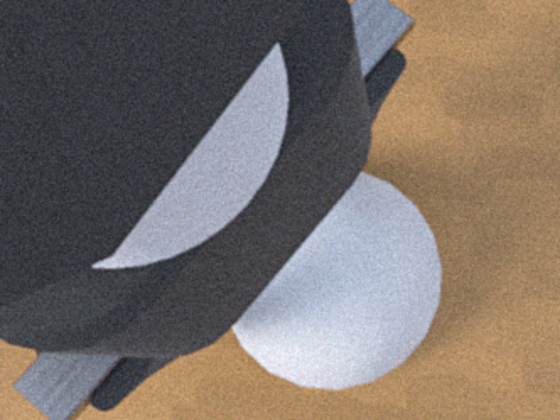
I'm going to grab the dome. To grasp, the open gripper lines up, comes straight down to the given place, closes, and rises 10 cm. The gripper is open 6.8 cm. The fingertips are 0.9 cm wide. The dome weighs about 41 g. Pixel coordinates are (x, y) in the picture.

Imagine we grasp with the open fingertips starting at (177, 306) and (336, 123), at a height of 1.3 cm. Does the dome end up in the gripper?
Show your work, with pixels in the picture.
Way in: clear.
The fingers overlap it by 1.0 cm from their tips.
They meet a corner or a slope.
That's too steep for friction to hold.
Answer: No.
